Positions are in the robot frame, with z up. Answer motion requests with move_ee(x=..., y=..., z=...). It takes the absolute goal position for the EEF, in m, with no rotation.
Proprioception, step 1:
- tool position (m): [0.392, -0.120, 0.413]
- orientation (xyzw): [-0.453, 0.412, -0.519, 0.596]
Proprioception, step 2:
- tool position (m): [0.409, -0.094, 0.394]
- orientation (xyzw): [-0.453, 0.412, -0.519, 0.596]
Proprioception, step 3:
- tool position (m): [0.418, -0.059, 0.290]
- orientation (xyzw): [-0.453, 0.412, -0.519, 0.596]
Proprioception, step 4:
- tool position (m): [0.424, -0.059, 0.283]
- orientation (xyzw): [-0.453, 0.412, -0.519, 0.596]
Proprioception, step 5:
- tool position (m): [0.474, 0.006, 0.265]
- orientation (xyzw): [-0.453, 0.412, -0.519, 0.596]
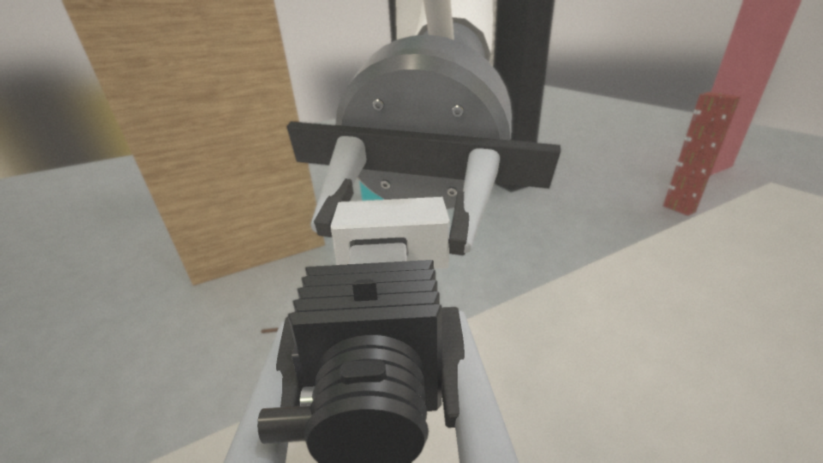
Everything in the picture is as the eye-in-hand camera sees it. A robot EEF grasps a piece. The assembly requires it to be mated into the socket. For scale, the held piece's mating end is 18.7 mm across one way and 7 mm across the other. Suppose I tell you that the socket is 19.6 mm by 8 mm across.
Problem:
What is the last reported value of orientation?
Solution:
[-0.453, 0.412, -0.519, 0.596]

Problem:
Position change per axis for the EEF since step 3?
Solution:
[0.056, 0.065, -0.025]
